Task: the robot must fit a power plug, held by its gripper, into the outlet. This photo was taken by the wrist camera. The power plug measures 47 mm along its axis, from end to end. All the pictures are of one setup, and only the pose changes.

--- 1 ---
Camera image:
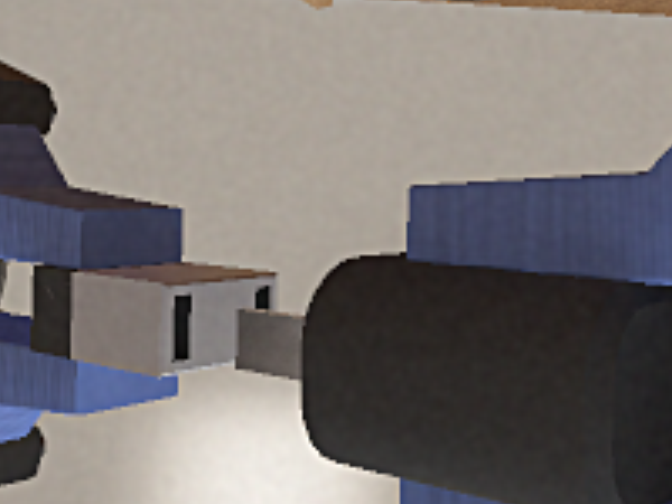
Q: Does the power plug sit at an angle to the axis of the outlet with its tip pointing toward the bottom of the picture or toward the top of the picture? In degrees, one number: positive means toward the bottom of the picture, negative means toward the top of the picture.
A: 0.0
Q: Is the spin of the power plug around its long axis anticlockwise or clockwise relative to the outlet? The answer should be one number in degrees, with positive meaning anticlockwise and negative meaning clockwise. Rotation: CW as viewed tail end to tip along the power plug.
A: 0.0
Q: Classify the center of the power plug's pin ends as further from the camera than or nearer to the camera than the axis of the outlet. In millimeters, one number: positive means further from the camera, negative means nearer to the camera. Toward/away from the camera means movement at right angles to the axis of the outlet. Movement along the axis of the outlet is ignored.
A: 0.0

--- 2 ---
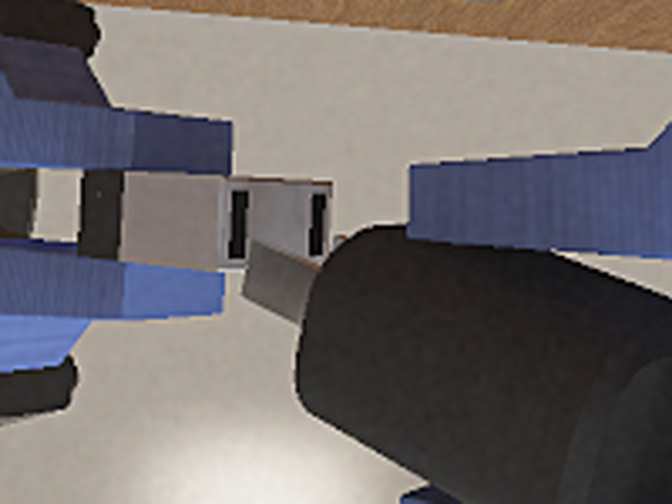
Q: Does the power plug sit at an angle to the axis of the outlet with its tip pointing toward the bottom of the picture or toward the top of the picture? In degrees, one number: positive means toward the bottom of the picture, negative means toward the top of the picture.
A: -14.3
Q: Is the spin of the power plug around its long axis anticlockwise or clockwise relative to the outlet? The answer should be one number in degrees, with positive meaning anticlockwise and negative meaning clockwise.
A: 2.2

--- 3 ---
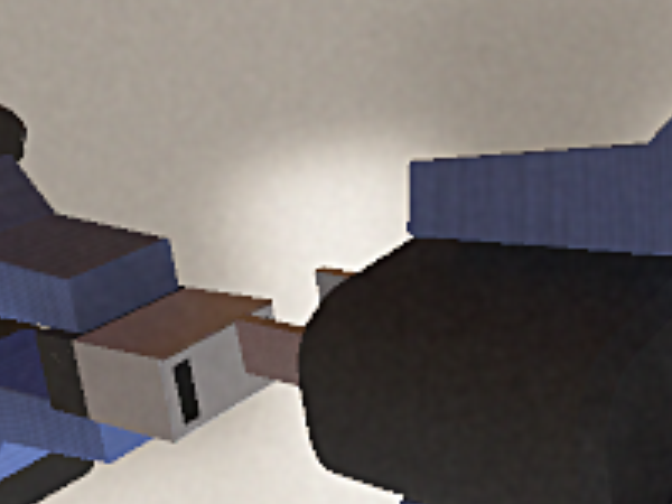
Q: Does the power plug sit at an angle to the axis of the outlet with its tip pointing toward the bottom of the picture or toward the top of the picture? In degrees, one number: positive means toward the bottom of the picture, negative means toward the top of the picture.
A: -2.3
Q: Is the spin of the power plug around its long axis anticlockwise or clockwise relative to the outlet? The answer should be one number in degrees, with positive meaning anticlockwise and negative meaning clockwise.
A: 3.3
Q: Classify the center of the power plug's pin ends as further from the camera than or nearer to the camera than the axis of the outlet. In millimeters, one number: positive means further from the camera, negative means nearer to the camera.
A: -3.3

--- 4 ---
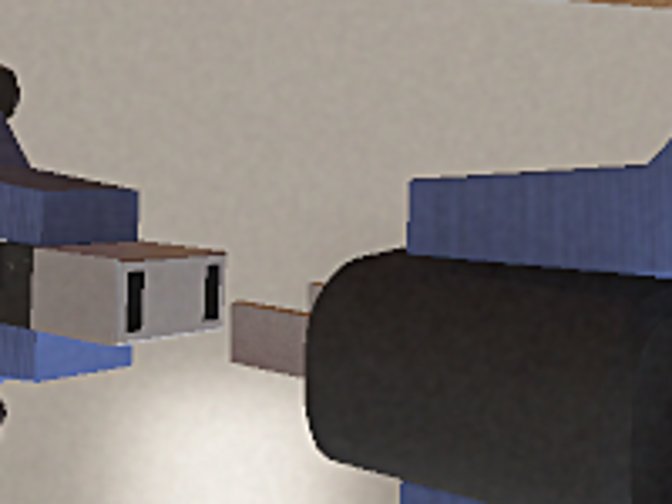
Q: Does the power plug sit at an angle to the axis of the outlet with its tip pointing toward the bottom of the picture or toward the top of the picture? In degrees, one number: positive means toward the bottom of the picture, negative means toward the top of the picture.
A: -1.0
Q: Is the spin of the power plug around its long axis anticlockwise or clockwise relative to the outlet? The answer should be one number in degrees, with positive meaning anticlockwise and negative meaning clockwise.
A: 4.3
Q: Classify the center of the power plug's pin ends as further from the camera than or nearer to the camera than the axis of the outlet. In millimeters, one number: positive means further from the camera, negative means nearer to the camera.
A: -5.0

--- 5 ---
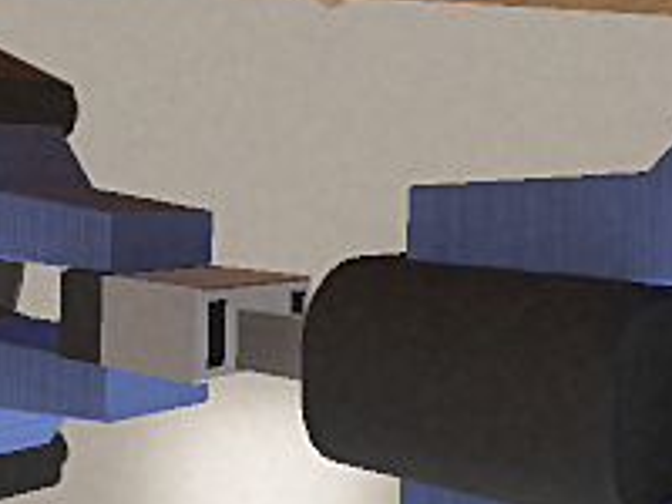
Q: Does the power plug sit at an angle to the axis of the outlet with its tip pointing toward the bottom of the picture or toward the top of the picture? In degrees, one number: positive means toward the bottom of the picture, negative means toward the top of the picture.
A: 0.0
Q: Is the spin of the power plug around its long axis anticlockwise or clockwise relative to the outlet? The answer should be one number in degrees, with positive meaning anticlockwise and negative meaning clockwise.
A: 0.0
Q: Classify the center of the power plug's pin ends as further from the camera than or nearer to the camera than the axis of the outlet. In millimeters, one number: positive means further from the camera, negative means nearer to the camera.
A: 0.0
